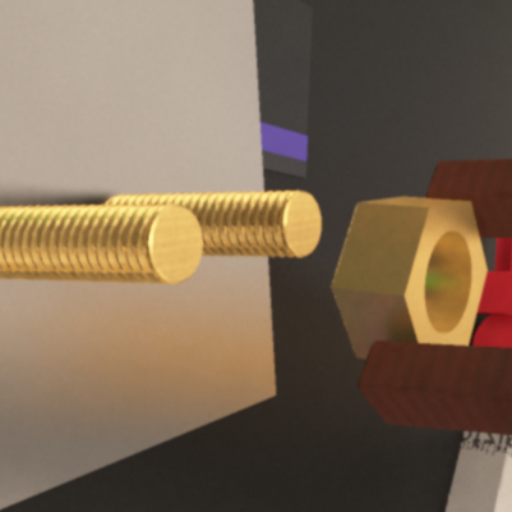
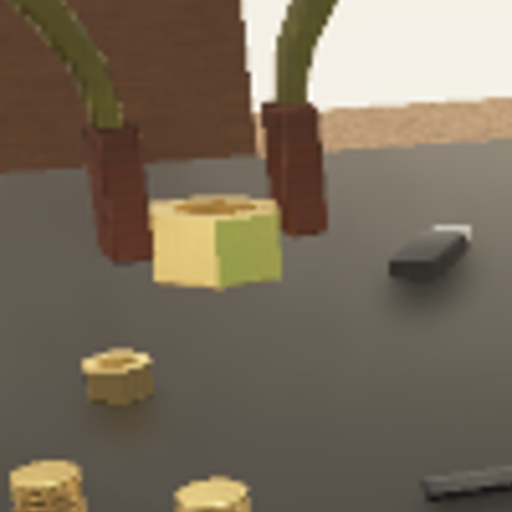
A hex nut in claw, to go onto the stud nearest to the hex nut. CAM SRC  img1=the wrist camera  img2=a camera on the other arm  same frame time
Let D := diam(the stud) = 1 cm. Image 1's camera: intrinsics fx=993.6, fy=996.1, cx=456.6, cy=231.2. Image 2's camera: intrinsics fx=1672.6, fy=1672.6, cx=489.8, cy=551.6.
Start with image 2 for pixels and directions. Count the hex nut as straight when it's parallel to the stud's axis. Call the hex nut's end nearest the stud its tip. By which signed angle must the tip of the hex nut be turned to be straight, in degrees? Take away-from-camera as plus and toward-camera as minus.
+3°
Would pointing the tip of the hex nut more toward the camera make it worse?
Yes
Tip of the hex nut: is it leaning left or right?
Left.
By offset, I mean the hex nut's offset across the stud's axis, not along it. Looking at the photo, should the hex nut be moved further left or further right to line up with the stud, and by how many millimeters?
Further left, 4 mm
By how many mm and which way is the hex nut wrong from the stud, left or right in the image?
4 mm right
